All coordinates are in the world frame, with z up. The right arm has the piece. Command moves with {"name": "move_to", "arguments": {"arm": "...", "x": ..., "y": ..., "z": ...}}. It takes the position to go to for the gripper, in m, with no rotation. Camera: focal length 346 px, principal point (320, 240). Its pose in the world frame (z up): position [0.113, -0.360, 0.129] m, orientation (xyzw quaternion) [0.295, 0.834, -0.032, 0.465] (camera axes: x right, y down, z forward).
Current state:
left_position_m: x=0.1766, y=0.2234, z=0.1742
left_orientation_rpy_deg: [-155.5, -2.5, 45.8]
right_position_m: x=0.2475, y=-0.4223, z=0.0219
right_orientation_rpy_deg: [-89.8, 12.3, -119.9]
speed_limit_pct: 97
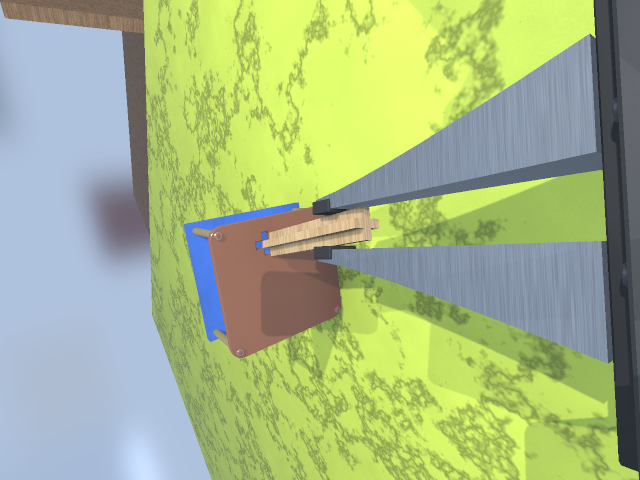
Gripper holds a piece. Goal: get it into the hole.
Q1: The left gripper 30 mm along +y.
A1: {"name": "move_to", "arguments": {"arm": "left", "x": 0.1766, "y": 0.2534, "z": 0.1742}}
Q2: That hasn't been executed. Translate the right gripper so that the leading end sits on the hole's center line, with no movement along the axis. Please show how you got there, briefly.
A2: Now at x=0.2475, y=-0.4223, z=0.0219
Move by x=-0.0001, y=-0.0001, z=0.0010
x: 0.2475 - 0.0001 = 0.2474
y: -0.4223 - 0.0001 = -0.4224
z: 0.0219 + 0.0010 = 0.0229
So: {"name": "move_to", "arguments": {"arm": "right", "x": 0.2474, "y": -0.4224, "z": 0.0229}}
